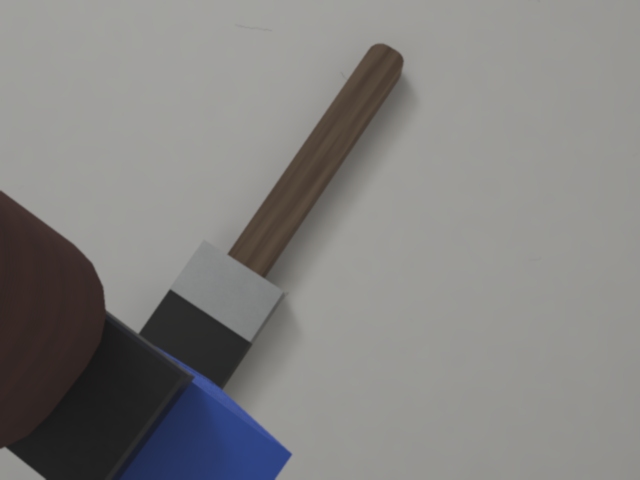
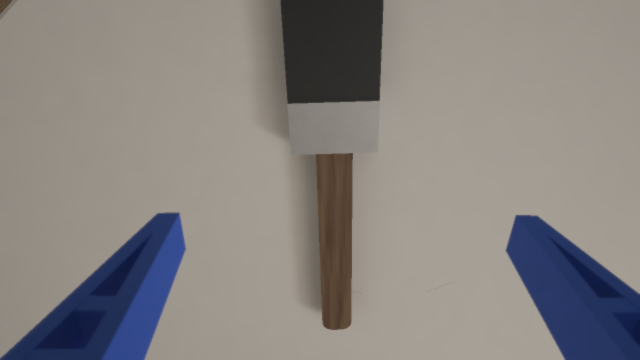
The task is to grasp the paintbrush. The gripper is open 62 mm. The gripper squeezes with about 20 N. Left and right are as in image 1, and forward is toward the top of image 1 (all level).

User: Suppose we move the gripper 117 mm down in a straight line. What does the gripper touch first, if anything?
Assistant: Nothing
